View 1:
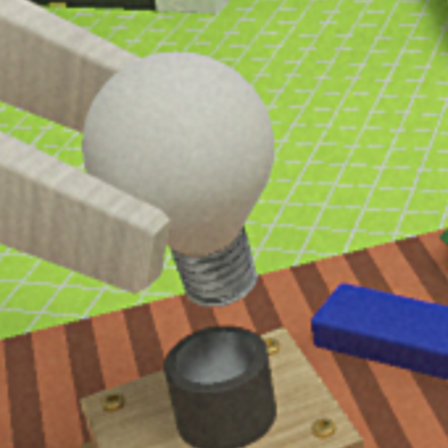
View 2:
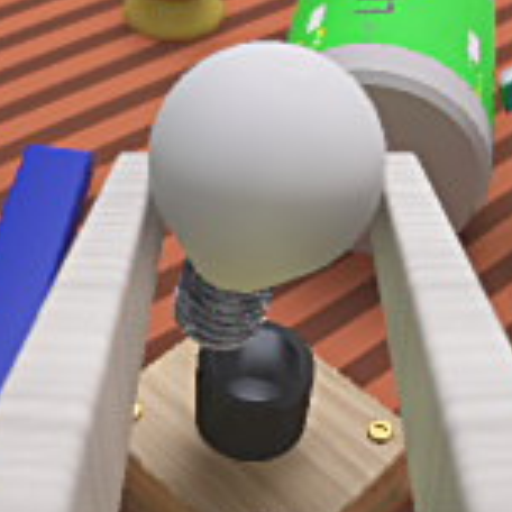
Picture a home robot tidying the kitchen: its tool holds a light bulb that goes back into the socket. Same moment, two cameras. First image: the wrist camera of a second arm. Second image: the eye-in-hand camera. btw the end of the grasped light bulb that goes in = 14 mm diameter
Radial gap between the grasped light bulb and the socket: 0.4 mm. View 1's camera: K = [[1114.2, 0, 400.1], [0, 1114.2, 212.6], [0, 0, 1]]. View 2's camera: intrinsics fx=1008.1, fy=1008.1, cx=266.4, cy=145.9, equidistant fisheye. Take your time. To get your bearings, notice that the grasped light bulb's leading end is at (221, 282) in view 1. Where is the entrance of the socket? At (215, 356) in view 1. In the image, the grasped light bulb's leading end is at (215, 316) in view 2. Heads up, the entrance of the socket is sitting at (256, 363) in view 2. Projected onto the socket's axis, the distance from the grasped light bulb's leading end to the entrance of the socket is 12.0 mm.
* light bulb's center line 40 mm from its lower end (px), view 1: (168, 108)
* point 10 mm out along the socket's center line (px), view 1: (207, 313)
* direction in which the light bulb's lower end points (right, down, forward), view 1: [0.11, 0.74, 0.66]
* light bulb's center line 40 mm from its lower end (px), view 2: (282, 115)
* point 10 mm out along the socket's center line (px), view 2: (260, 324)
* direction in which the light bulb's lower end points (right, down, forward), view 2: [-0.24, 0.74, 0.62]
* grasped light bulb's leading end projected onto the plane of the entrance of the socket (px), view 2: (212, 364)
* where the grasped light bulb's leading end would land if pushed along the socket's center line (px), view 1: (230, 333)
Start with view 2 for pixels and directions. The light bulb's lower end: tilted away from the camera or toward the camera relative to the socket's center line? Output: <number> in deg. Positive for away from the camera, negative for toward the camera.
-0.9
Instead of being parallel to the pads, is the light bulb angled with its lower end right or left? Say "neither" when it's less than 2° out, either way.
left
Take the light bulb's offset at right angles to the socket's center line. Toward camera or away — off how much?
0.9 mm toward the camera.
